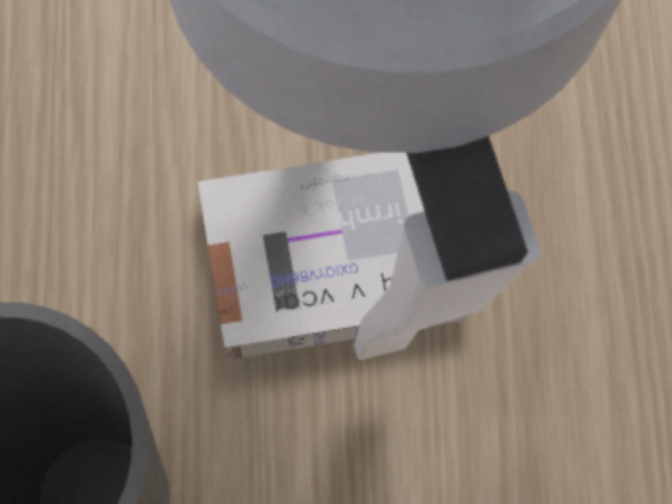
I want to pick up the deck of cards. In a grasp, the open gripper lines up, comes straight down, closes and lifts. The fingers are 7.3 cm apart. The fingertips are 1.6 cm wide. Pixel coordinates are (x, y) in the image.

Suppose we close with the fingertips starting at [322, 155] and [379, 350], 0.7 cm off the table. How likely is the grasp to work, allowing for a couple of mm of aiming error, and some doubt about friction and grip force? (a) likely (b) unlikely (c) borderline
a
